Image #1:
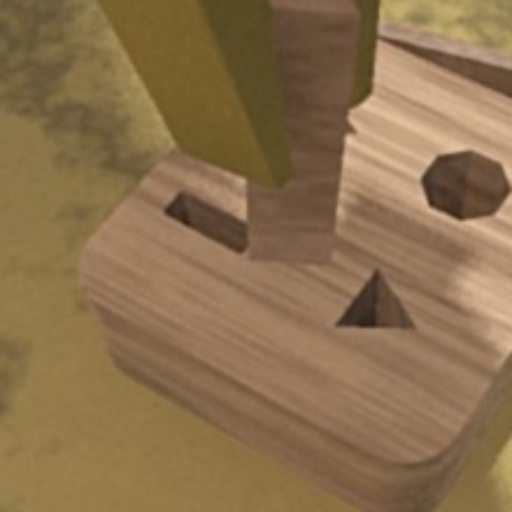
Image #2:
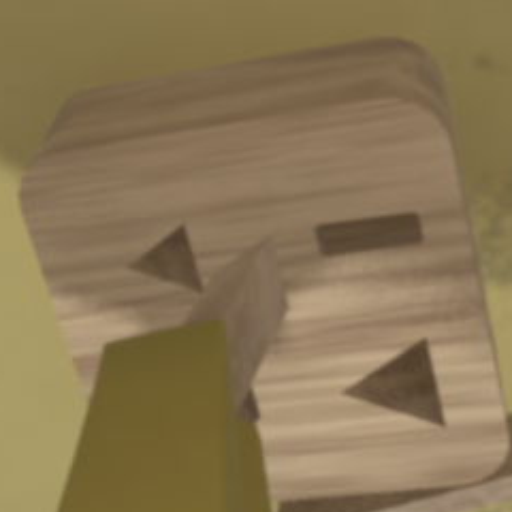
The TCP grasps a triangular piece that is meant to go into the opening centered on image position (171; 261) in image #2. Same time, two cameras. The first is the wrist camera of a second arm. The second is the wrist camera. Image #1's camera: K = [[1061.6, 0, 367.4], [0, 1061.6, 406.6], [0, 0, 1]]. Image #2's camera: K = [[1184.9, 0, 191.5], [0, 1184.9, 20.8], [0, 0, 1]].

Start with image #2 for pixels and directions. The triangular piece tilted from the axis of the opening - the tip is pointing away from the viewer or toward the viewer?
Away
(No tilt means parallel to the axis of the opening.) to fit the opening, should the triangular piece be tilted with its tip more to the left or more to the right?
left
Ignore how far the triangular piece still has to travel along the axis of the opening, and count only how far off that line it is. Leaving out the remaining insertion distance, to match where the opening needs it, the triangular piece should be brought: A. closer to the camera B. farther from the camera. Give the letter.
B
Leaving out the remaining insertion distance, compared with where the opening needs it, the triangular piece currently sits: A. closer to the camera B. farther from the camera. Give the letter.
A
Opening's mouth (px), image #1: (376, 307)
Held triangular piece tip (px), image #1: (291, 241)
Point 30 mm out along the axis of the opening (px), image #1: (379, 193)
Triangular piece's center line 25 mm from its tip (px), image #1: (294, 165)
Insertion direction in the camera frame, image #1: [-0.01, 0.47, 0.88]
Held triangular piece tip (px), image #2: (258, 271)
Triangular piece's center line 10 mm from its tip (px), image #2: (240, 302)
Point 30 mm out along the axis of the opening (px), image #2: (139, 374)
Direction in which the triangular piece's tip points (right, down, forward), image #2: [0.32, -0.29, 0.90]
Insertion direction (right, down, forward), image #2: [0.14, -0.38, 0.91]
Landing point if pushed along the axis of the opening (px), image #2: (262, 245)
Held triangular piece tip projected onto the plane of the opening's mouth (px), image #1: (293, 268)
